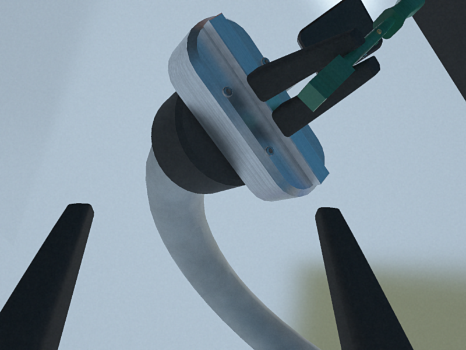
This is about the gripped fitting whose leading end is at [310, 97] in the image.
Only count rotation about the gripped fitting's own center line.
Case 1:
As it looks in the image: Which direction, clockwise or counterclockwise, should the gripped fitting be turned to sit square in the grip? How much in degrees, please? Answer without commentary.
clockwise, 15.9°
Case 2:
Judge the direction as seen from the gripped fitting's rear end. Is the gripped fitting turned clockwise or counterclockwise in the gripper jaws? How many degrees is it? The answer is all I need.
clockwise, 15.9°
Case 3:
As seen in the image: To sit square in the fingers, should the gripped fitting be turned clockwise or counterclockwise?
clockwise
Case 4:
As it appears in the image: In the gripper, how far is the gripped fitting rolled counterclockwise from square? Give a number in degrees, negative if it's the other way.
+15.9
